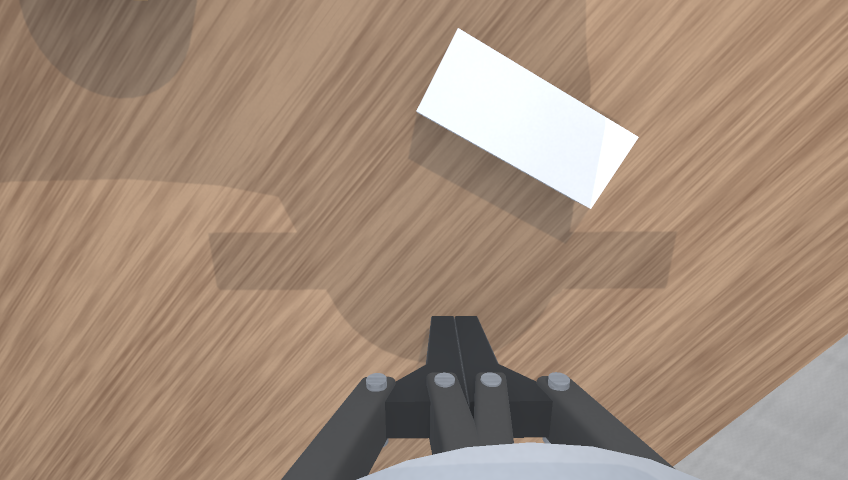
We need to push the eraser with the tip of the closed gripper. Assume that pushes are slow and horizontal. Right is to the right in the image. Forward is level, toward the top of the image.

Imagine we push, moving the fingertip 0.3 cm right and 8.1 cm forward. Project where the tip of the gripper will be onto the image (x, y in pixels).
(472, 45)

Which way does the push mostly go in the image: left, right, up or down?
up

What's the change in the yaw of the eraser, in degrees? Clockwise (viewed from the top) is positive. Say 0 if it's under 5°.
43

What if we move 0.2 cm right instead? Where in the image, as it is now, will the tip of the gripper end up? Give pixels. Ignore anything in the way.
(461, 330)

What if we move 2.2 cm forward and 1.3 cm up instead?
(459, 282)

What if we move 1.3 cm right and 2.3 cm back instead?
(491, 393)
